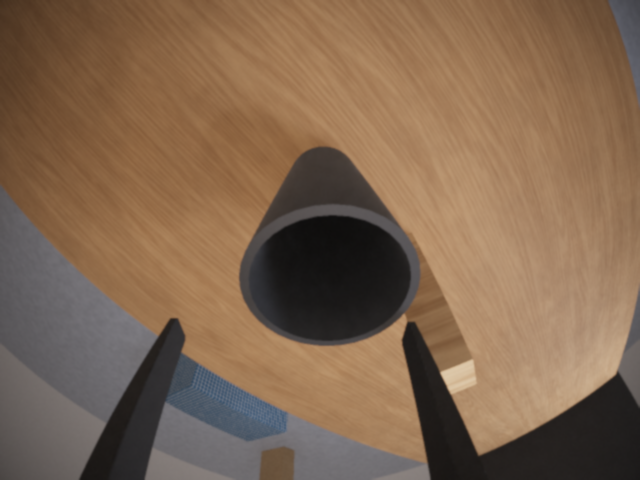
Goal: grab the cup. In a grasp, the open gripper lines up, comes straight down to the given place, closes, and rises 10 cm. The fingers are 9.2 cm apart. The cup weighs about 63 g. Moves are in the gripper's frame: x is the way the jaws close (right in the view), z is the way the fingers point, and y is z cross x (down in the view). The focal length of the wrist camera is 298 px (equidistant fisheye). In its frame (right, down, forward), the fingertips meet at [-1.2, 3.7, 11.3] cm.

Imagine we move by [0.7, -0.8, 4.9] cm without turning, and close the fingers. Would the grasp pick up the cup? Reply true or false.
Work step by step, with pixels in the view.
Open fingertips: [222, 249] and [398, 249]
Their height above the table: 6.7 cm
Way in: clear.
The fingers overlap it by 4.7 cm from their tips.
Width at the pads: 6.1 cm
Once gripped, the pads press on it about 20° from head-on.
Weight: about 63 g
Center of mass: [325, 214], 1.5 cm horizontally from the middle of where it's gripped
The pads can hold that.
Answer: true
